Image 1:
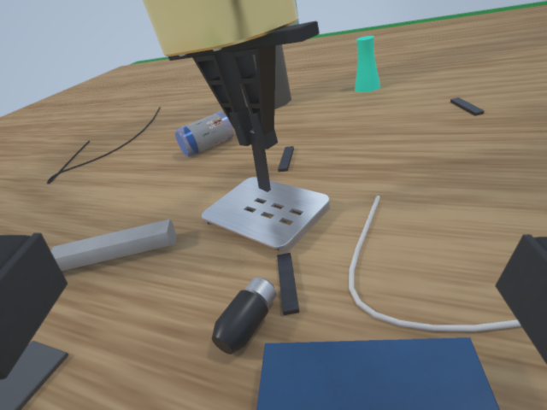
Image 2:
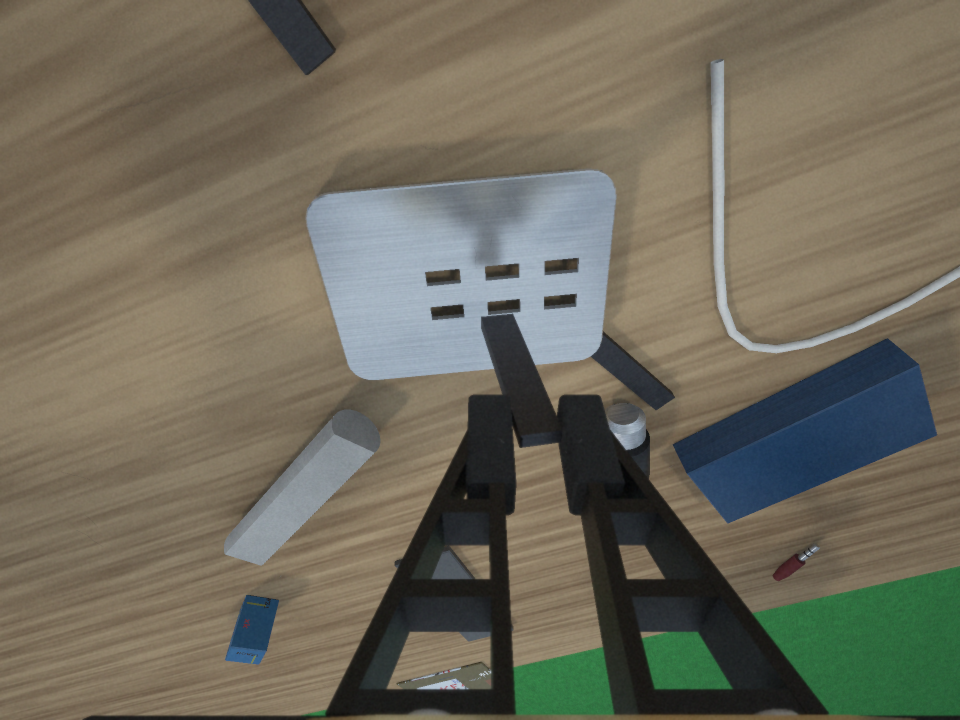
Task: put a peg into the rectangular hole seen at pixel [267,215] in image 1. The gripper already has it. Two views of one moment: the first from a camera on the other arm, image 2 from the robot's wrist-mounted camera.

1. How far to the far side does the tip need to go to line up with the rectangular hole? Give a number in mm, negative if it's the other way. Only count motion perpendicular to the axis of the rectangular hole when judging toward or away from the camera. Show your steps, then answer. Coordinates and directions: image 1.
Image 1: tip at (264, 189), rectangular hole at (267, 215)
Image 2: tip at (496, 319), rectangular hole at (504, 307)
Let g be the gap along the axis, d the offset away from image 1's camera, and s the offset to the right in image 1
s ≈ 3.0 mm
In image 1 it looks 18.9 mm out along the axis: 0.82 g + 0.57 d = 18.9
In image 2 it looks 3.1 mm out along the axis: 0.54 g - 0.63 d - 0.55 s = 3.1
Solving: g = 17.7 mm, d = 7.7 mm
Final answer: -7.7

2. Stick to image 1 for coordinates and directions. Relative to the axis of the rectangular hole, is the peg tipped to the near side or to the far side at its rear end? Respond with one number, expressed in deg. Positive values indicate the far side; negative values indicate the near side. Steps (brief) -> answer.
If it were straight, the peg would be seen about 59° from end-on
It's seen about 55° from end-on
Its rear end leans 59 - 55 = 4° to the near side, so its tip points to the far side
Final answer: -4

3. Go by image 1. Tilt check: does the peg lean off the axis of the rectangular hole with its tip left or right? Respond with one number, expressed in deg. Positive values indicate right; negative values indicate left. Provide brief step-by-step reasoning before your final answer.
Tip at (264, 189)
30 mm back along its center line: (259, 154)
If it were straight, that would be at (255, 153)
The difference has a component of 3.3 px right
At about 1.44 px/mm, that's 3.3 / 1.44 = 2.3 mm
Its rear end leans asin(2.3 / 30) = 4° that way, so its tip points left
Final answer: -4

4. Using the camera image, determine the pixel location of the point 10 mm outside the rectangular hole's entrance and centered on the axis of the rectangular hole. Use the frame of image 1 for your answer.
(264, 204)

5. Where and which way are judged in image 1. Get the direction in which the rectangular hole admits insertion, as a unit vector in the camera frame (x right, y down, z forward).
[0.20, 0.81, 0.56]

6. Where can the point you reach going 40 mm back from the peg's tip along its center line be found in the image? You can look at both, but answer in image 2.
(532, 416)

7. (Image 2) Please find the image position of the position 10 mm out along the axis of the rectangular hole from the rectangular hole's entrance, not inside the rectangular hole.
(507, 324)

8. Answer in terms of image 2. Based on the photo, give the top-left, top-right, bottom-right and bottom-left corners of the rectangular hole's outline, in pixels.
(487, 302), (520, 298), (520, 311), (488, 315)

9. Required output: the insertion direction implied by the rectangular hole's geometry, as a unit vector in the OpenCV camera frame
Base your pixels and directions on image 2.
[-0.07, -0.62, 0.78]

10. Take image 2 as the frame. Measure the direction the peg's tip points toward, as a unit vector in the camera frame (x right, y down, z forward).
[-0.18, -0.60, 0.78]

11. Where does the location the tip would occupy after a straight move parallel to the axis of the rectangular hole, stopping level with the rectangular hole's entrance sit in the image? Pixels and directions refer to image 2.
(491, 288)

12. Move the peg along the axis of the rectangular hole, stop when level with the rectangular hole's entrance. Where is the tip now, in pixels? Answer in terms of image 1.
(269, 208)

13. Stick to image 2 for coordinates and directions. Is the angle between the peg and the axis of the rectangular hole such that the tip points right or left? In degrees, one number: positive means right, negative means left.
-6
